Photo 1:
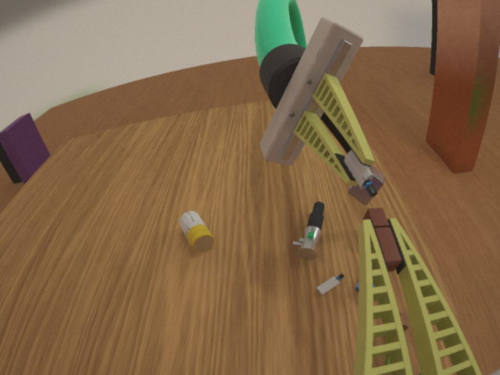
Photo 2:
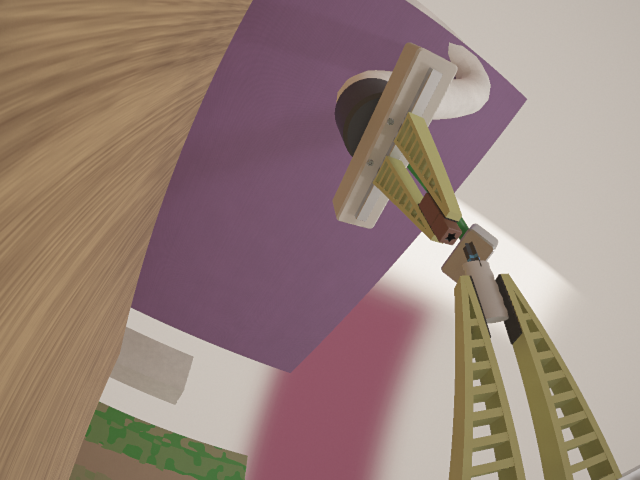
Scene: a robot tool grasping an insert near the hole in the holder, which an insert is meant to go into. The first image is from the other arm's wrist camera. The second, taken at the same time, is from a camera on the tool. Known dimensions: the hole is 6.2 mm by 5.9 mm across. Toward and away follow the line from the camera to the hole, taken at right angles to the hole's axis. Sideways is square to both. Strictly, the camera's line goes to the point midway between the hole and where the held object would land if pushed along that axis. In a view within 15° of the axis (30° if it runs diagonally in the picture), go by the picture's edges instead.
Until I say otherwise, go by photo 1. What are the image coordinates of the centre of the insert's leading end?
(374, 194)

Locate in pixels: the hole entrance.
(372, 213)

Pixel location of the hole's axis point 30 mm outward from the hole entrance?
(357, 174)

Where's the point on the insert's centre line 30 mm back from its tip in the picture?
(354, 162)

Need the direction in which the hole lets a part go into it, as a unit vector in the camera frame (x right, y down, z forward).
[0.00, 0.71, -0.71]

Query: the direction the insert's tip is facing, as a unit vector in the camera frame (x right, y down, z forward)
[0.15, 0.68, -0.72]

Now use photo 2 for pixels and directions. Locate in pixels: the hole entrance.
(450, 237)

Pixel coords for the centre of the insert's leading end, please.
(468, 245)

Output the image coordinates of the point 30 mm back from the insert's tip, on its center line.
(489, 303)

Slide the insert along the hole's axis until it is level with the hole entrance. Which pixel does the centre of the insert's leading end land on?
(453, 220)

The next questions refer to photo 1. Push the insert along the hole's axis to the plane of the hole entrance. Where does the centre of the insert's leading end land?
(383, 218)

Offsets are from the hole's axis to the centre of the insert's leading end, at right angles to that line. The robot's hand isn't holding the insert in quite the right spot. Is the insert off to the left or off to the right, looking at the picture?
It's off to the right.

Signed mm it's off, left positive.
-4.9 mm

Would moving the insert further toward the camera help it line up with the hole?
Yes

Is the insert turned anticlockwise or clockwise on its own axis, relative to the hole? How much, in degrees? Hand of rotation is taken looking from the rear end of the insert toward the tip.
Unclear from this view: probably between 15° anticlockwise and 46° anticlockwise. A closer look or another angle would help.
